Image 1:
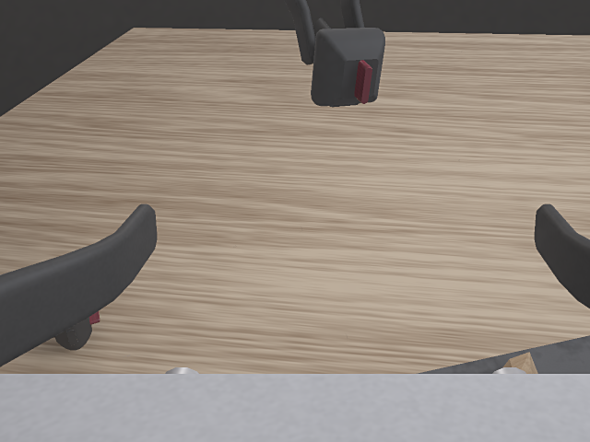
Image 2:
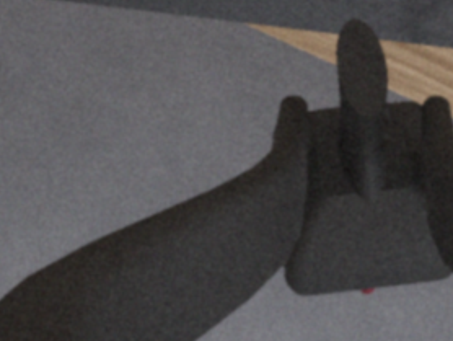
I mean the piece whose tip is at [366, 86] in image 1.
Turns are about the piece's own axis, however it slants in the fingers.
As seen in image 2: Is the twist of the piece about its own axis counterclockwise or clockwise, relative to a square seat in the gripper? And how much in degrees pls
Counterclockwise, 7 degrees
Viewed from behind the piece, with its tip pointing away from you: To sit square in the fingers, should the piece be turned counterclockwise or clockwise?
Clockwise
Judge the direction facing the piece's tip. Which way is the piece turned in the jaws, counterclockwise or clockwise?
Clockwise
